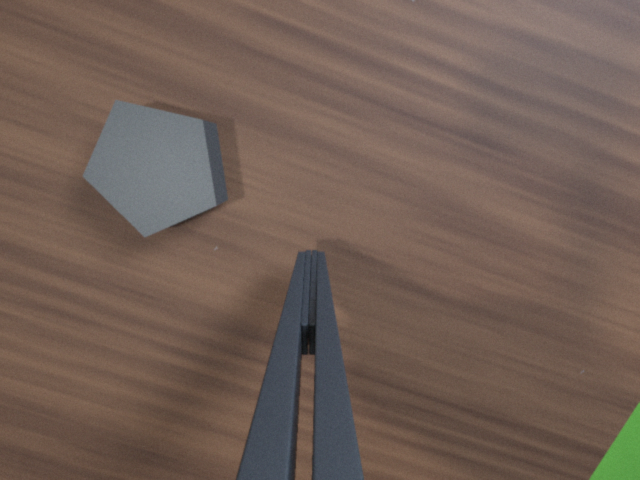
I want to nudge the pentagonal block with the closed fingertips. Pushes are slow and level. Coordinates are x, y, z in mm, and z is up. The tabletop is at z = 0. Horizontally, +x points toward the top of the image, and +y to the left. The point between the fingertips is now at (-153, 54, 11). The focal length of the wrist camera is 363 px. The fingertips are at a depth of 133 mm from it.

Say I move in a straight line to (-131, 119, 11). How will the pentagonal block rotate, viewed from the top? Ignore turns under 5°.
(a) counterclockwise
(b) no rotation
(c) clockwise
c

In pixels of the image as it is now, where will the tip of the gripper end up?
(125, 203)

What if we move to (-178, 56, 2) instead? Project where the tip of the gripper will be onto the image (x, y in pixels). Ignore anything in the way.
(307, 315)
